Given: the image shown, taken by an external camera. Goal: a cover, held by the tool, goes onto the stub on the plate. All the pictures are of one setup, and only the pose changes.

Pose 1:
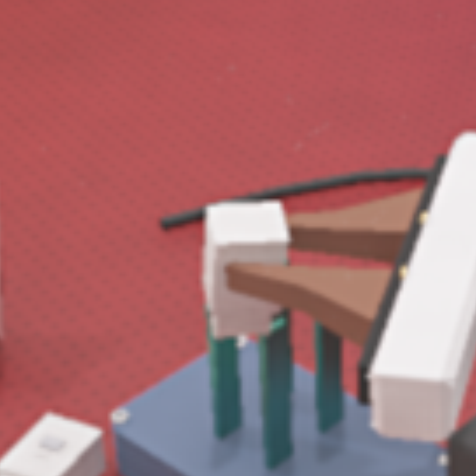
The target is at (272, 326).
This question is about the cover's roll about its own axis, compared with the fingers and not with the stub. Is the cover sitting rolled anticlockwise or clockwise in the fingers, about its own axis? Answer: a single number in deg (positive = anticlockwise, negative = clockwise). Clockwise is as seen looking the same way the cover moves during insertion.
25
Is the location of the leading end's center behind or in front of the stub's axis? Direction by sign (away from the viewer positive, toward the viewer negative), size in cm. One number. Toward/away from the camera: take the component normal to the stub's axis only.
-0.2
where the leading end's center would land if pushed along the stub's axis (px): (240, 332)

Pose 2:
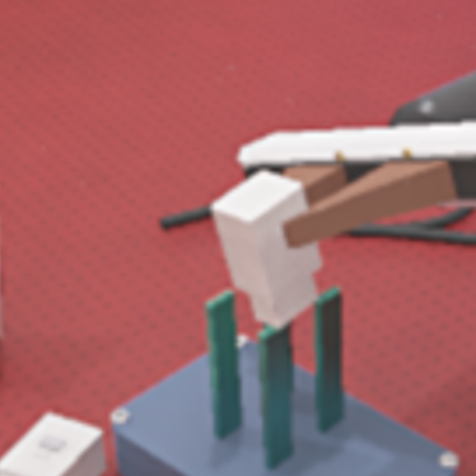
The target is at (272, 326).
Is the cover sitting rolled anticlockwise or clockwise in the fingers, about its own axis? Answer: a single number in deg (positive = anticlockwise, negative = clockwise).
-7
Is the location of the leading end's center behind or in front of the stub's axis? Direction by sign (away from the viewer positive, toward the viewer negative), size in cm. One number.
-0.6
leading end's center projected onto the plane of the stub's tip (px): (288, 335)

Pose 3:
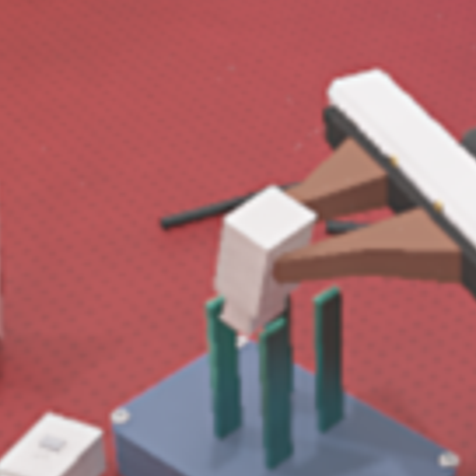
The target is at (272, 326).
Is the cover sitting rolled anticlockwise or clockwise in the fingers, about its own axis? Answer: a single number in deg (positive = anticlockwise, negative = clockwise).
25
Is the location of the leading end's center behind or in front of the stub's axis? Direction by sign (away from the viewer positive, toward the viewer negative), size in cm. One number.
-0.1
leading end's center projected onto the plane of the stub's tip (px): (254, 328)

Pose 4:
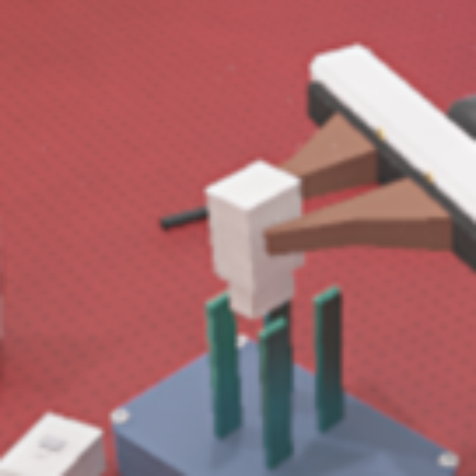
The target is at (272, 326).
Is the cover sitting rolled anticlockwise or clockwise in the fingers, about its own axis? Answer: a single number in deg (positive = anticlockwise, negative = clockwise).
17
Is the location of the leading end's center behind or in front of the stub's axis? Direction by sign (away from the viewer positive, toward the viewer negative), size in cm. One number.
-0.3
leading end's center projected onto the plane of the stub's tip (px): (264, 332)

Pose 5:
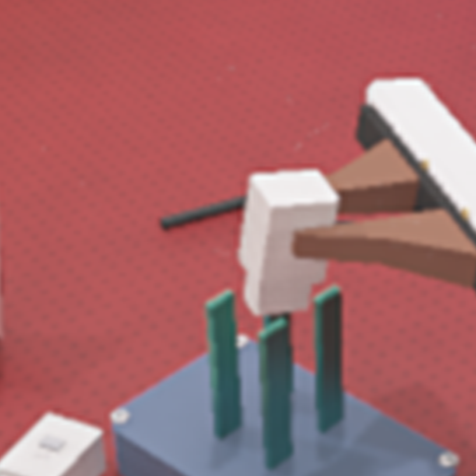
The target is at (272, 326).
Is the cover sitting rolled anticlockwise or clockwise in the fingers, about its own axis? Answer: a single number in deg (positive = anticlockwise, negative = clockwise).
0
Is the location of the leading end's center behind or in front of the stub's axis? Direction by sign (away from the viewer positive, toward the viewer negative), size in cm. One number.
-0.4
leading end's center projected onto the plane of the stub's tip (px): (277, 332)

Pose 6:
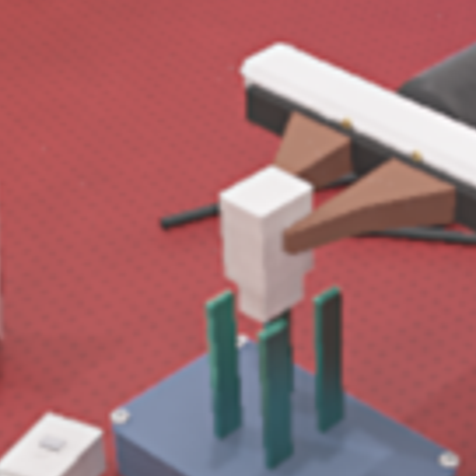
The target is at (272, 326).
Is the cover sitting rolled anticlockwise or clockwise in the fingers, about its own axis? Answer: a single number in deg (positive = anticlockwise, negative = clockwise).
0
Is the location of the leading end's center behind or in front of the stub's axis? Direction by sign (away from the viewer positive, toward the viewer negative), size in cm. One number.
0.0
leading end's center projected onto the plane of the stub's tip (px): (272, 326)

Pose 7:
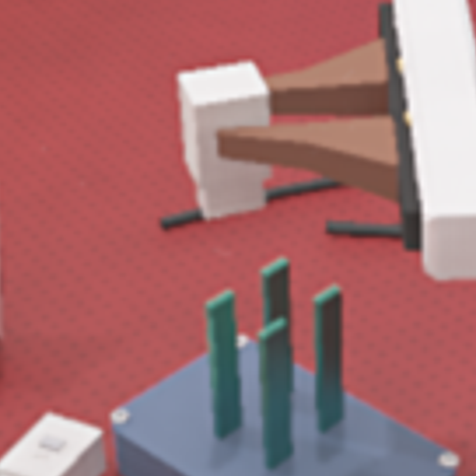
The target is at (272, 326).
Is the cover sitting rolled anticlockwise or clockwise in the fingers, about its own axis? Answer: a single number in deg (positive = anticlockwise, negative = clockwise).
16
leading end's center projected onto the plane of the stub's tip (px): (238, 328)

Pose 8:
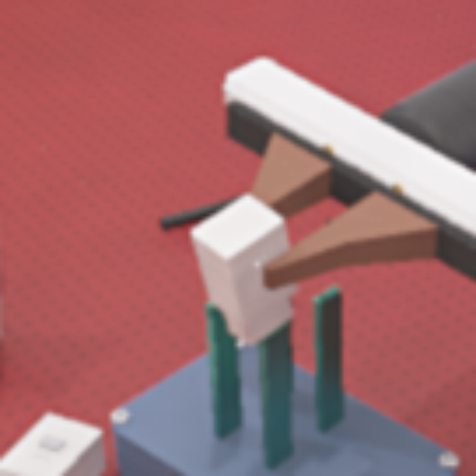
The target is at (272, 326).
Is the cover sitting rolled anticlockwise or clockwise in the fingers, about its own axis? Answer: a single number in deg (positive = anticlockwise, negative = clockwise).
-6
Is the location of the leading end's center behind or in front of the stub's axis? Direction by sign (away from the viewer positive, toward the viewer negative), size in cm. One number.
-0.3
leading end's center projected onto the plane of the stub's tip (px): (262, 331)
